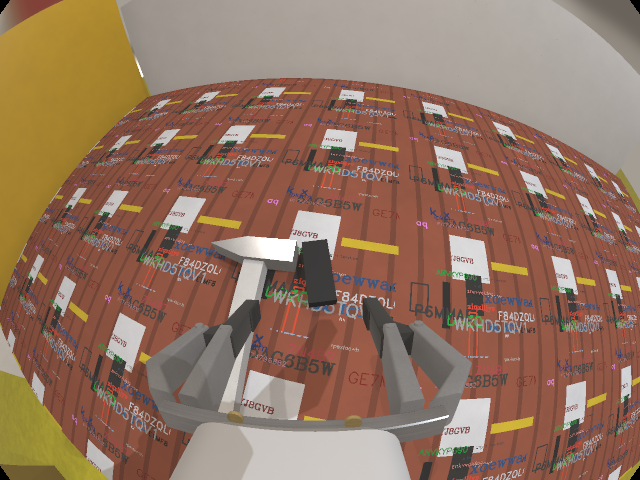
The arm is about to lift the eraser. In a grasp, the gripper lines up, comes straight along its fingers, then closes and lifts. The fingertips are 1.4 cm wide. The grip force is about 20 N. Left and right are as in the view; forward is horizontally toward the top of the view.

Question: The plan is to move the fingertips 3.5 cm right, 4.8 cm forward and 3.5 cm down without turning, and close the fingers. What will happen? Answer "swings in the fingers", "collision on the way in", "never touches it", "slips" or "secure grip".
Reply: collision on the way in

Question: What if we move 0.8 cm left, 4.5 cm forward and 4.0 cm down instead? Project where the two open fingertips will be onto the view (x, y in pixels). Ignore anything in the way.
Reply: (267, 274) and (344, 272)

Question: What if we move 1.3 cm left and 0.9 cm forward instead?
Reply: (244, 296) and (342, 296)

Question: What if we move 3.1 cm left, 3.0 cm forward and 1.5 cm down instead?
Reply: (232, 277) and (317, 276)

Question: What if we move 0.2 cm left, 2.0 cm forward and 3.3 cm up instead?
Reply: (247, 262) and (364, 259)
